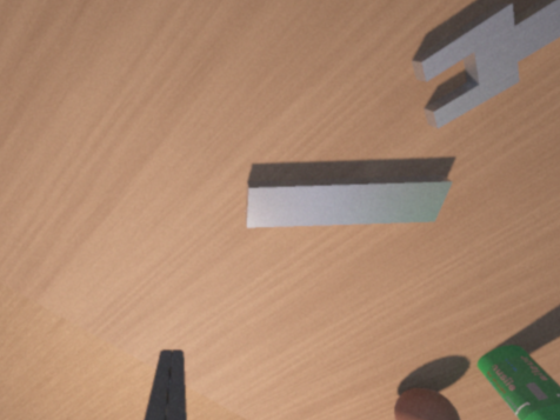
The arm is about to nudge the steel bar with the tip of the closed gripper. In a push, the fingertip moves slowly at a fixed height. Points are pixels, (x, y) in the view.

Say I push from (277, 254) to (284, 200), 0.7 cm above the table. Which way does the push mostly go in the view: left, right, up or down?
up

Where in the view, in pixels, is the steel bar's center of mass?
(342, 201)

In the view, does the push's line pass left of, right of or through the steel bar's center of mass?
Left of it

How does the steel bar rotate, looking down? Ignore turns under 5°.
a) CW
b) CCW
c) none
a
